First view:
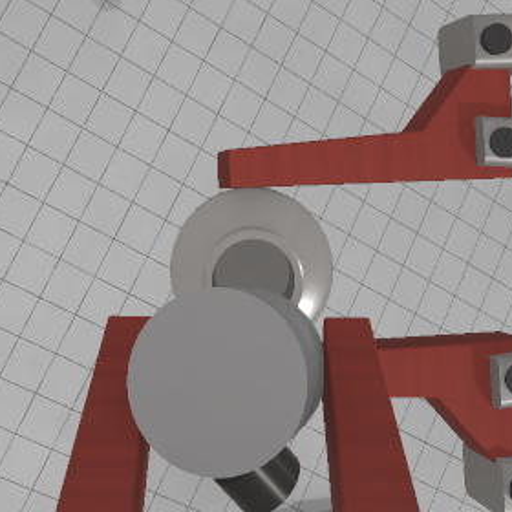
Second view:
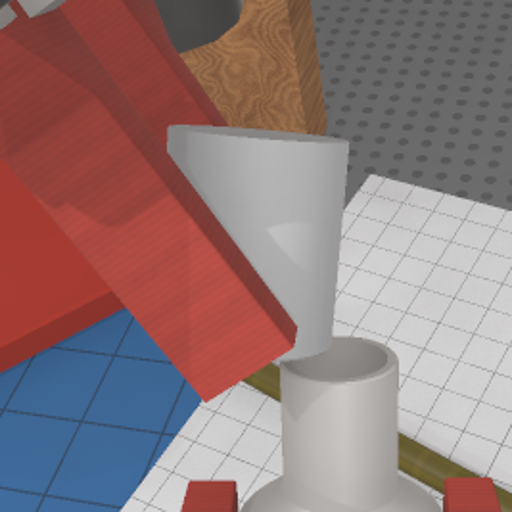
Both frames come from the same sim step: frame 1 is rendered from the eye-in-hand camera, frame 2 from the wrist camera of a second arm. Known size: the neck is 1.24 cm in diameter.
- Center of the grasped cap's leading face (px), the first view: (250, 366)
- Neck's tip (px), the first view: (253, 280)
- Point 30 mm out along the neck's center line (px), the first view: (257, 306)
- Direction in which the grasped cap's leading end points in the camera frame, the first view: [0.18, 0.20, 0.96]
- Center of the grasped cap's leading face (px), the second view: (243, 339)
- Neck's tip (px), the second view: (339, 358)
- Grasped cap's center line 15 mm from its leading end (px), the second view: (254, 197)
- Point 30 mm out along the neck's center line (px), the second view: (336, 71)
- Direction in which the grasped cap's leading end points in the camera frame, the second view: [-0.09, 0.99, 0.14]
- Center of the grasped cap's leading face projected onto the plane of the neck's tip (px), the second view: (244, 356)
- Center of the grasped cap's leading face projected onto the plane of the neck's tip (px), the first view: (250, 364)
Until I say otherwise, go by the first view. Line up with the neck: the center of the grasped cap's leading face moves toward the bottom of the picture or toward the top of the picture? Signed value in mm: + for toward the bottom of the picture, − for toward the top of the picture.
-10.0
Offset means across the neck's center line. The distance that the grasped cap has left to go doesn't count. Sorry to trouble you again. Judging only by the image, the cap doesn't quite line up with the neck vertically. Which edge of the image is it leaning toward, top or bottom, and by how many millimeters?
Bottom, 10.0 mm
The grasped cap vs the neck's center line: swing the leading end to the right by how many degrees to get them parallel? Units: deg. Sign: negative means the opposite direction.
-10
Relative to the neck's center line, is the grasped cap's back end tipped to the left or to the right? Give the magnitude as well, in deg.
Left, 10°
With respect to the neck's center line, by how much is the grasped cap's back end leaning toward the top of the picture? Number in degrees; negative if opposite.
5
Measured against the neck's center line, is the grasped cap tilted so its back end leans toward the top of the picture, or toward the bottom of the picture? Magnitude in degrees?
Up, 5°
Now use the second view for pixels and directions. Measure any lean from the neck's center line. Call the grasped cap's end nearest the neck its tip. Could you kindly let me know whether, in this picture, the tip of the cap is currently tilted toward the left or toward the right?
The tip is tilted toward the left.
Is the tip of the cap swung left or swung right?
It's swung left.
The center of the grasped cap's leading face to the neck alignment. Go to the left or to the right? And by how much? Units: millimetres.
Right, 9.9 mm
